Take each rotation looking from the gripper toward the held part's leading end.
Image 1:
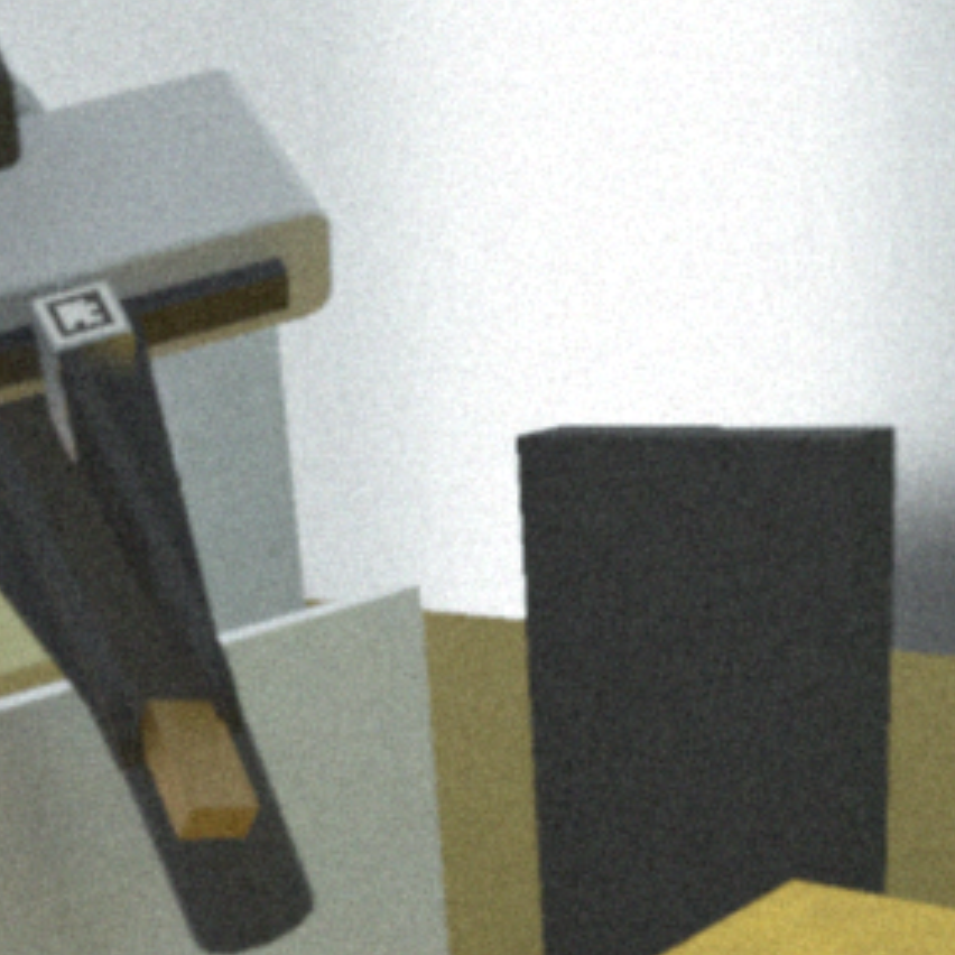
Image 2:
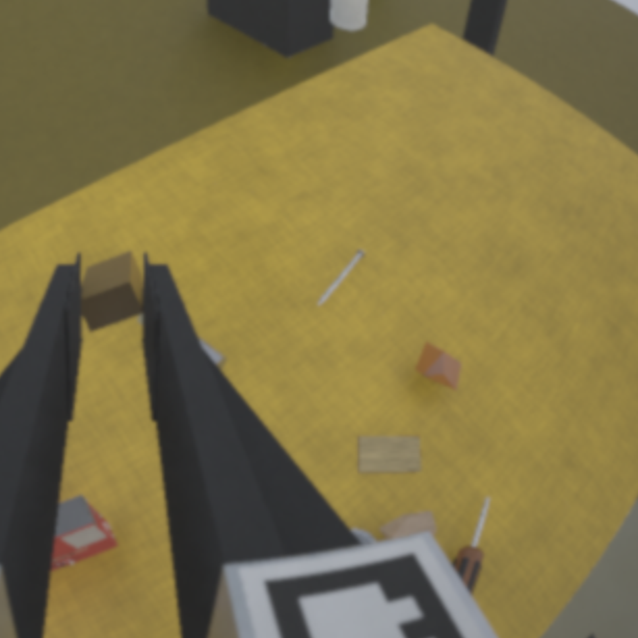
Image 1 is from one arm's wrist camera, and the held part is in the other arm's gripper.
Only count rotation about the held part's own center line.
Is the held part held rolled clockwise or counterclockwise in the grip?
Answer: Counterclockwise

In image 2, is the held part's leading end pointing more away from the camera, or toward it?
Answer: Away

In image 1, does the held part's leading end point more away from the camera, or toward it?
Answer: Toward

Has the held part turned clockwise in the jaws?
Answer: No
